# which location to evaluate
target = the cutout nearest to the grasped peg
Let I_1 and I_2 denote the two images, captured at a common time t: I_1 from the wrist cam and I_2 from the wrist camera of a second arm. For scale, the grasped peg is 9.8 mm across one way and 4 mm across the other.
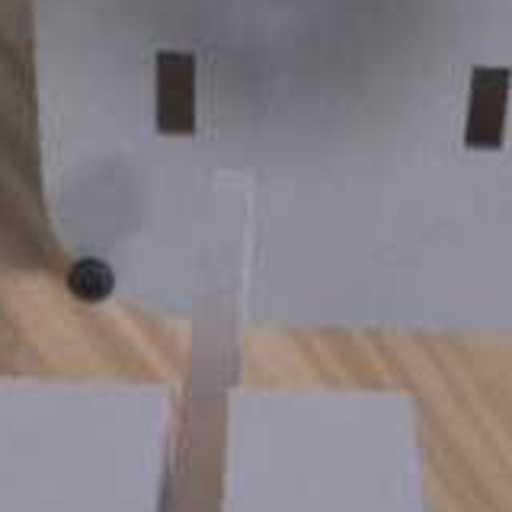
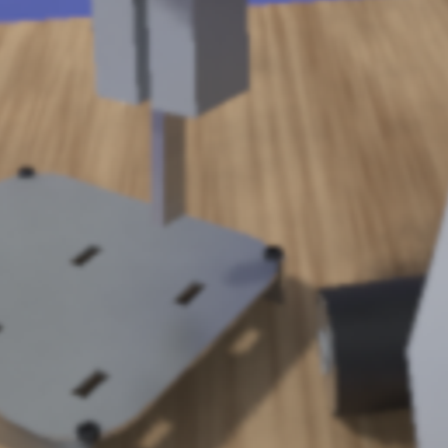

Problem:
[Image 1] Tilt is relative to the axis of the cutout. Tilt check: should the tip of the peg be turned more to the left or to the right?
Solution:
right

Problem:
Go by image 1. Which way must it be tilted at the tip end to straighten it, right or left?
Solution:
right

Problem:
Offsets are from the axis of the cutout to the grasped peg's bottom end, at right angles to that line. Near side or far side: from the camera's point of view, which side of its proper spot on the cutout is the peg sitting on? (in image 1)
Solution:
Far side

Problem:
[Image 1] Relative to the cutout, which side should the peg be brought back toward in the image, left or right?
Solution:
Left

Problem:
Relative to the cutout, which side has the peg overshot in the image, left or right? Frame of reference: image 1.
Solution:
Right

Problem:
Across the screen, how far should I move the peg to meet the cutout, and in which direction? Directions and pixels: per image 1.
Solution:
8.5 mm to the left

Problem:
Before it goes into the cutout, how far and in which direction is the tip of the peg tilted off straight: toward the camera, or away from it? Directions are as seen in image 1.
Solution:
10° toward the camera
